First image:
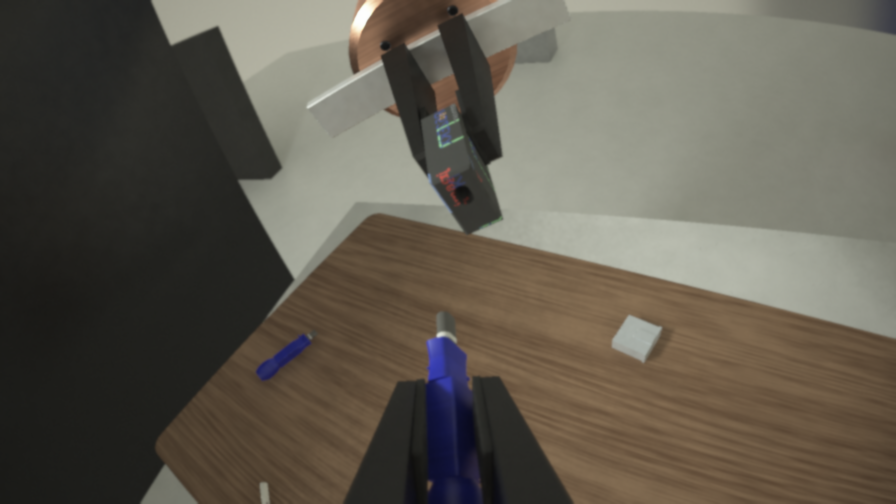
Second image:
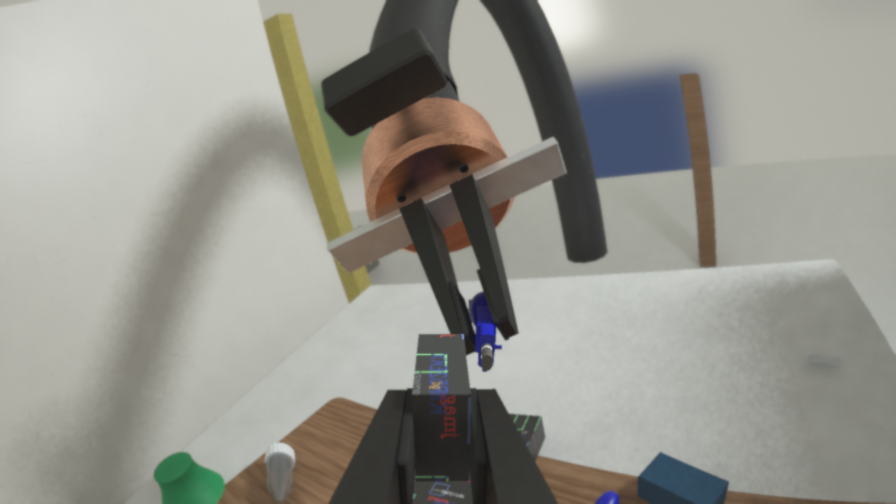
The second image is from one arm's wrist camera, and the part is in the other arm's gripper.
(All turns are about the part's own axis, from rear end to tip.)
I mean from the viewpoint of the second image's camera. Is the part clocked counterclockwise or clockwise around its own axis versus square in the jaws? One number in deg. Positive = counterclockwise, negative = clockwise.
-27
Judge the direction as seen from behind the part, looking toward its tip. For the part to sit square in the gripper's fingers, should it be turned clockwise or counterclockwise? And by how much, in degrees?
Clockwise, 27°
